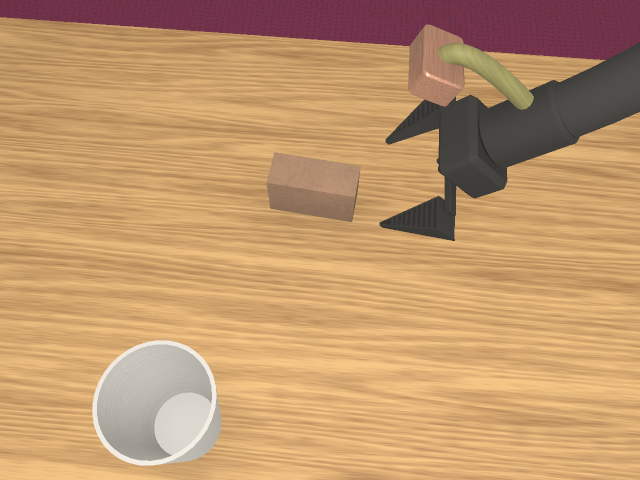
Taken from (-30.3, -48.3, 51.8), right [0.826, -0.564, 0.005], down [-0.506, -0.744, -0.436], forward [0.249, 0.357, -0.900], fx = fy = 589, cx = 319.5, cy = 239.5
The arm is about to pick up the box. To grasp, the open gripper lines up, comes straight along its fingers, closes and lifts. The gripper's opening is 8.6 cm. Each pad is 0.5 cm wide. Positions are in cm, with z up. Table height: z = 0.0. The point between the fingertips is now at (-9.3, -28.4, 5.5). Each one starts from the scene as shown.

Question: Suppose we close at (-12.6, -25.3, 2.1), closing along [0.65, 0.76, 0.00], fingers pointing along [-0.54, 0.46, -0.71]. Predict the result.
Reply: It's held firmly, and lifts cleanly.

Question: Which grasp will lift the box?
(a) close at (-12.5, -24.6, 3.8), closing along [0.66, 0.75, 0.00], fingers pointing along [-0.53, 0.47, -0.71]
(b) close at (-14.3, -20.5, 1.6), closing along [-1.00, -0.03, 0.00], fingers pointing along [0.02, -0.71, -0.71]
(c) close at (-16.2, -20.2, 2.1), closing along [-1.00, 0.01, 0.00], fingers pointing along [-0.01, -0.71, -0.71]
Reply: (a)

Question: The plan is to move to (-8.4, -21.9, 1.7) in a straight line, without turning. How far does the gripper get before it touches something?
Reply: About 4.9 cm

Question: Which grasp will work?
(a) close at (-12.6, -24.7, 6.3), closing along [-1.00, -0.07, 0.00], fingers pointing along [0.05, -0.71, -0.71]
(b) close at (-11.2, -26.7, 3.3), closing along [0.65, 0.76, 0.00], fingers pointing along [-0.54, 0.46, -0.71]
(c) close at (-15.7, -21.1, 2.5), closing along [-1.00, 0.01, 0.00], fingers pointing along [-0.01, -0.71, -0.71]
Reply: (b)

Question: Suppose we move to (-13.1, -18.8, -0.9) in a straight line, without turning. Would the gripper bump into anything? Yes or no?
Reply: Yes

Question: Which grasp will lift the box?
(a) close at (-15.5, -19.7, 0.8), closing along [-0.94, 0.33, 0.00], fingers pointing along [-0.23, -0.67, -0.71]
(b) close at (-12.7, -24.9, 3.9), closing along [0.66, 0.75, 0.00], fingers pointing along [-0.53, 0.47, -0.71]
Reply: (b)

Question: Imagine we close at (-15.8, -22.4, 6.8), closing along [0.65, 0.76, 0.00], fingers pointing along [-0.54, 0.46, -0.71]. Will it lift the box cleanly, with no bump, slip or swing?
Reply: No.

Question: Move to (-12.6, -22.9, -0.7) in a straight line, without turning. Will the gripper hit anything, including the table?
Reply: Yes.
